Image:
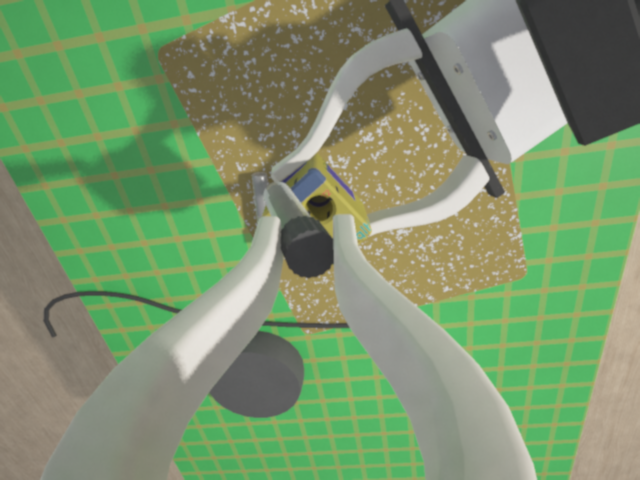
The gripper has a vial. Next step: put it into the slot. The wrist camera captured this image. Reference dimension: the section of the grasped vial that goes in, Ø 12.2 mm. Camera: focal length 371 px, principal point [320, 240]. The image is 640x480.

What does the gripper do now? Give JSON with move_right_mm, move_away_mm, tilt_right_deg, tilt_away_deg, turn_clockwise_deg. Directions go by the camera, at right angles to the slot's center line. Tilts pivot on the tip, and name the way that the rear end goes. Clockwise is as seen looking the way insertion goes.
{"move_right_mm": 19.0, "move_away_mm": 5.1, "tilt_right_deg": -14, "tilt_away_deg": 4, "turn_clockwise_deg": 0}
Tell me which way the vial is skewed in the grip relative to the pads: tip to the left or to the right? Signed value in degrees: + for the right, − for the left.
-15.8
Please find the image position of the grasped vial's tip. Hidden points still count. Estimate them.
[277, 194]
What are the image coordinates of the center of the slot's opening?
[319, 209]
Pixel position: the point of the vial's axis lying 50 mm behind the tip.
[302, 238]
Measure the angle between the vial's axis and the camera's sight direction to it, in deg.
18.2 degrees
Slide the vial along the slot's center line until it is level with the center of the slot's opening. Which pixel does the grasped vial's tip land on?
[277, 193]
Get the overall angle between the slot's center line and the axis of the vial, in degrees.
14.7 degrees
